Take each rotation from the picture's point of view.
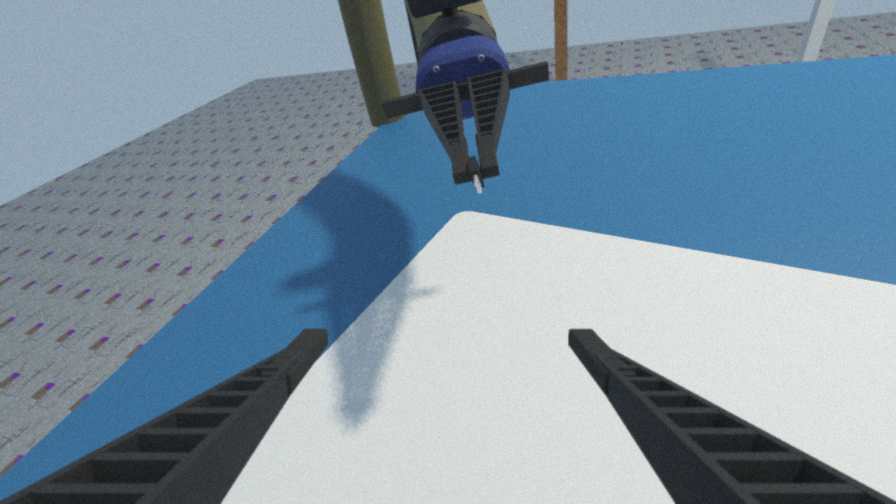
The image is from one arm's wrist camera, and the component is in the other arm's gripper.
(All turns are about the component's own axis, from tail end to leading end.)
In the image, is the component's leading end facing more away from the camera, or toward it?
toward
